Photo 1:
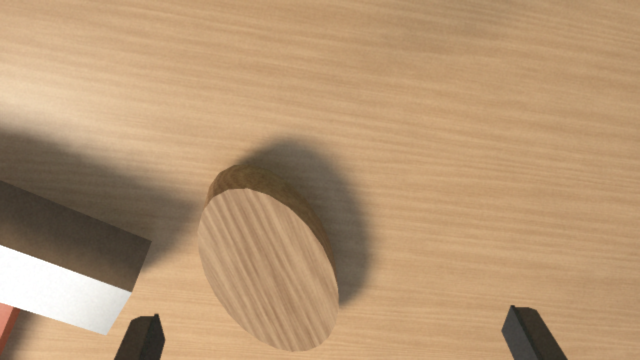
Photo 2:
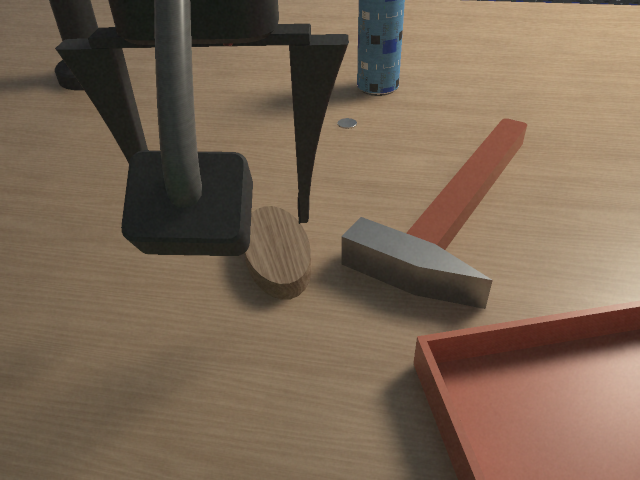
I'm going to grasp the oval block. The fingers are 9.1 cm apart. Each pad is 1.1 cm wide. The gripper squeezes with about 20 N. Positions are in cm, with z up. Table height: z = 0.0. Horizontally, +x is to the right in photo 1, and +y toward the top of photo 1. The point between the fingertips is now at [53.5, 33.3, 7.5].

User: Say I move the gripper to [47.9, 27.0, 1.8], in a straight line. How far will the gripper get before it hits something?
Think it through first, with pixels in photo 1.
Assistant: Path of the gripper's tip: [337, 322] to [198, 314]
Height above the table: 7.5 cm to 1.8 cm
After 8.2 cm, a finger hits the hammer at [102, 327].
Answer: About 8.2 cm

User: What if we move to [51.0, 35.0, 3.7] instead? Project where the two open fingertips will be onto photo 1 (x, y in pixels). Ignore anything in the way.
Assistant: [99, 191] and [393, 187]
